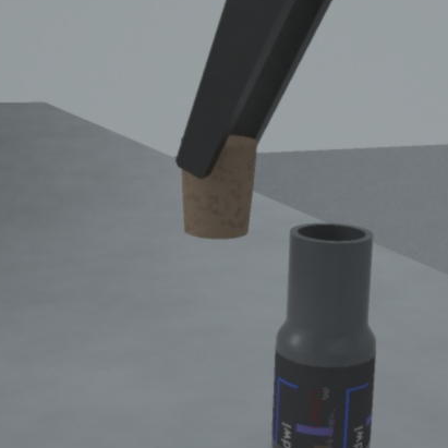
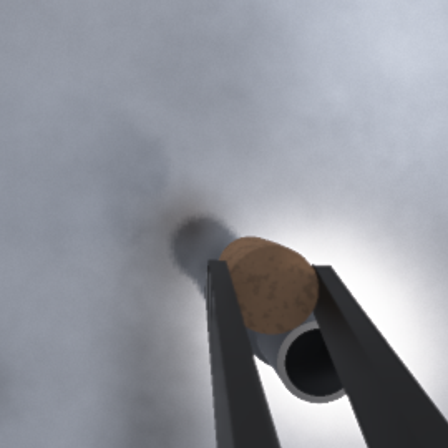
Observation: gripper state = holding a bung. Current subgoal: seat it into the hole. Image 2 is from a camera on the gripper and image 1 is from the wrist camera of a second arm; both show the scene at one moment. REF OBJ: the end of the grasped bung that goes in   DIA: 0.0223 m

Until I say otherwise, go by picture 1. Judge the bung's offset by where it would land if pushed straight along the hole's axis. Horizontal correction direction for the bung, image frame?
right
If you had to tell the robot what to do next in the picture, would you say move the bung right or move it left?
I'd say move it right.
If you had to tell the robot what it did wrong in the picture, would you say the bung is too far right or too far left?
I'd say it's too far left.
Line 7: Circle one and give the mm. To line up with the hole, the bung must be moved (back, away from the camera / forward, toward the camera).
Back, away from the camera, 12 mm
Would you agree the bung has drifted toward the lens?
Yes
